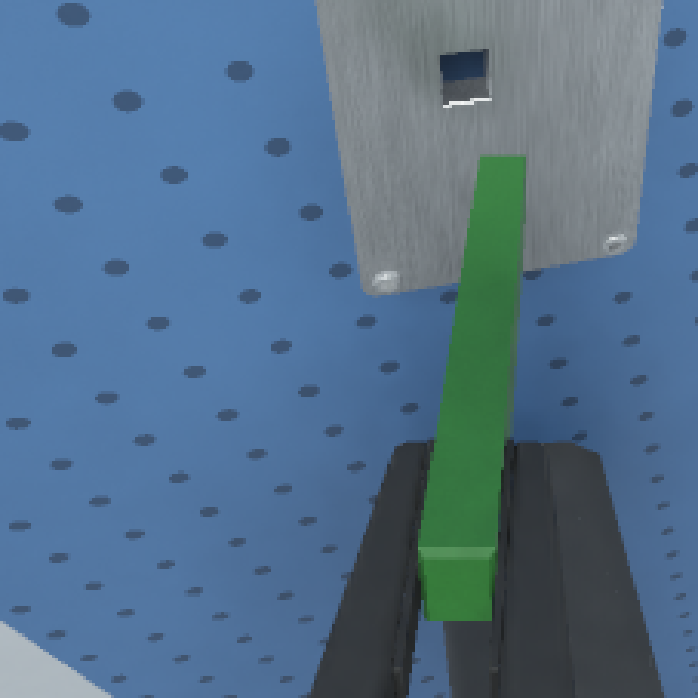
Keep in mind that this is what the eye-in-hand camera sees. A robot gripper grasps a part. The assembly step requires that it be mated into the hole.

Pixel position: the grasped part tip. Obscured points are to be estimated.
(503, 180)
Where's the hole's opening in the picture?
(465, 78)
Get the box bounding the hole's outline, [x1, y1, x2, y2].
[439, 49, 490, 105]
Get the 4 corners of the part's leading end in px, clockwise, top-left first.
(483, 157), (521, 157), (522, 202), (485, 202)
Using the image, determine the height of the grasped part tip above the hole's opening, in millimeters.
13
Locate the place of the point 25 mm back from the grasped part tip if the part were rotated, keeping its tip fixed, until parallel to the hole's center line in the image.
(530, 290)
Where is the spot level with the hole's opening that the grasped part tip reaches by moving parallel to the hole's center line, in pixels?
(490, 130)
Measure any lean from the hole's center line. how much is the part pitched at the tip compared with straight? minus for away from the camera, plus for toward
-17°
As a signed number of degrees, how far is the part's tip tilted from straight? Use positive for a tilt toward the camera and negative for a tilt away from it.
-17°
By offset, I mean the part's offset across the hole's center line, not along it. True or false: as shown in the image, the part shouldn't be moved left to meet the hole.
False
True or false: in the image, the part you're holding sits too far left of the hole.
False
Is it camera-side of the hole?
No.
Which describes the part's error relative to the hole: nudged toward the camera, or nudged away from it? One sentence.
It's nudged away from the camera.
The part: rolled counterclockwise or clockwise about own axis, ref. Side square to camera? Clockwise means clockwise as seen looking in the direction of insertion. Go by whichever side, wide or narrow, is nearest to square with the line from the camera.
Counterclockwise
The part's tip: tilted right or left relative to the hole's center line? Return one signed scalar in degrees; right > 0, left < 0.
11
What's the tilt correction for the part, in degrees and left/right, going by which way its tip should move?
11° left
